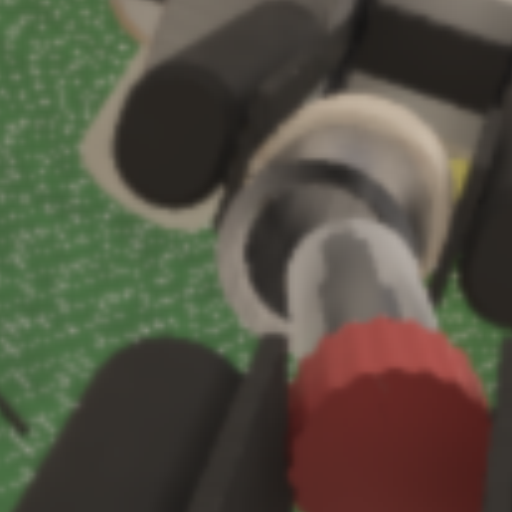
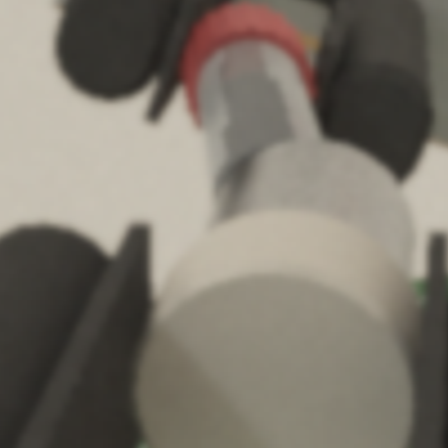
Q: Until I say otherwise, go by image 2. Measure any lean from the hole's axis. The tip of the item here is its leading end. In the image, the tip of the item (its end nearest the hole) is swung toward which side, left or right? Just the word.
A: right
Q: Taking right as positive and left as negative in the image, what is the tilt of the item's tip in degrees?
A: 10°
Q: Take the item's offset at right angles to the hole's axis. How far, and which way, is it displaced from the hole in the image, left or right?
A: 4.2 mm left
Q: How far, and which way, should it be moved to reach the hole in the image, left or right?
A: 4.2 mm right
